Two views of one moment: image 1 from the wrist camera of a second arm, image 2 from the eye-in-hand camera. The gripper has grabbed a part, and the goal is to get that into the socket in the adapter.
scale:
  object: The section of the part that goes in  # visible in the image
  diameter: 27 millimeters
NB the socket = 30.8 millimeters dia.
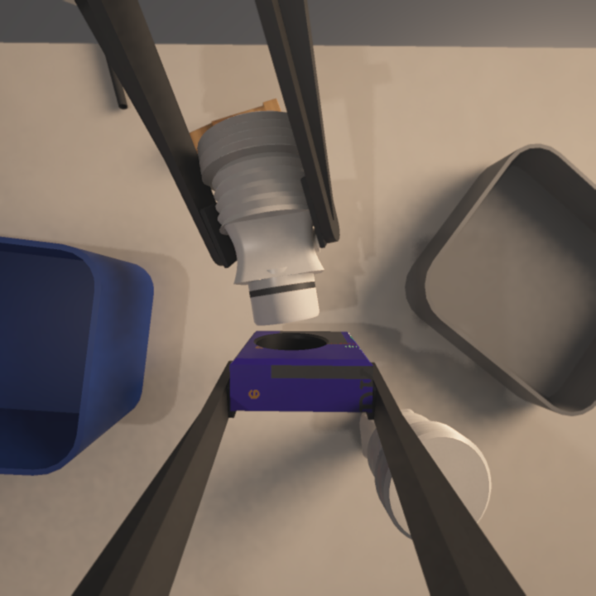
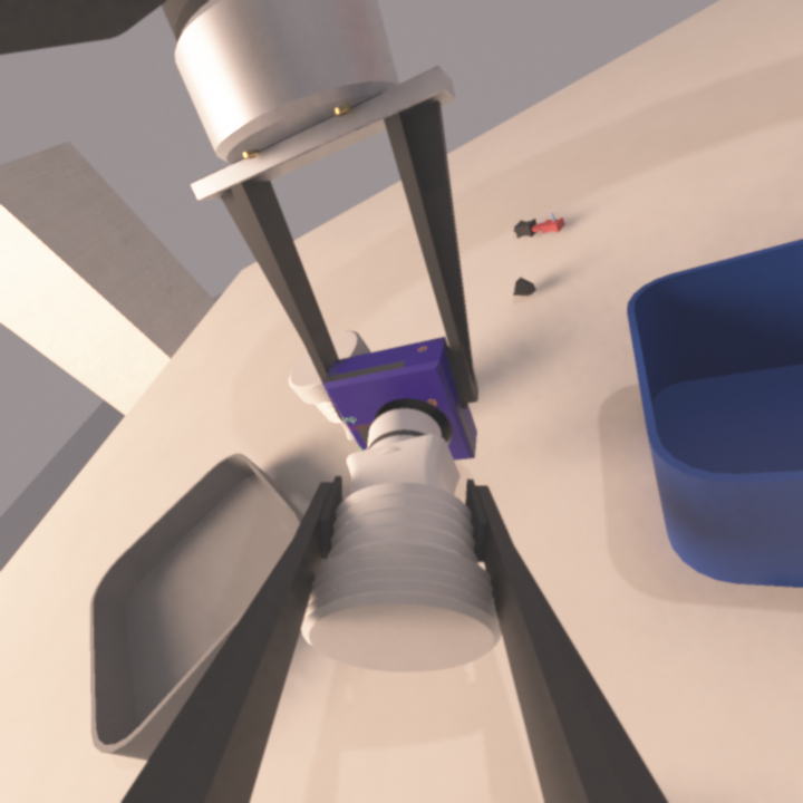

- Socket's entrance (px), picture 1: (291, 340)
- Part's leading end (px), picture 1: (287, 319)
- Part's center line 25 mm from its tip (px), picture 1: (277, 259)
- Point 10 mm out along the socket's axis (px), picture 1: (291, 317)
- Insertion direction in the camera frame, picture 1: [-0.01, 1.00, 0.10]
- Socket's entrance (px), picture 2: (412, 429)
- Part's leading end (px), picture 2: (405, 433)
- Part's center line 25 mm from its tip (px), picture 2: (404, 487)
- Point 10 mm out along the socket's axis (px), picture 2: (408, 446)
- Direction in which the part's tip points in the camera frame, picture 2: [0.02, -0.66, 0.75]
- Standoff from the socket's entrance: 10.4 mm
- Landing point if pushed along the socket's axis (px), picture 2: (410, 415)
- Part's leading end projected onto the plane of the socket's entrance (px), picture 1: (287, 344)
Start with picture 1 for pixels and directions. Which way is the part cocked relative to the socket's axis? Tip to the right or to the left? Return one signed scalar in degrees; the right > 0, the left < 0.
+9
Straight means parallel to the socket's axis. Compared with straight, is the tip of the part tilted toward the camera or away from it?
The tip is tilted 5° toward the camera.
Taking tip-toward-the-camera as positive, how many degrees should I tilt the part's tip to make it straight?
-5 degrees
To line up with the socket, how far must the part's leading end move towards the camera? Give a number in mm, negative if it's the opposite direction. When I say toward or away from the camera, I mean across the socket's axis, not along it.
-7.2
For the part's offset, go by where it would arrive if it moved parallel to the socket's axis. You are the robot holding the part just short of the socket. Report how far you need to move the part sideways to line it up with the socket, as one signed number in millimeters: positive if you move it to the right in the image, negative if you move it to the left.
+1.8 mm
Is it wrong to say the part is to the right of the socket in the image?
Yes
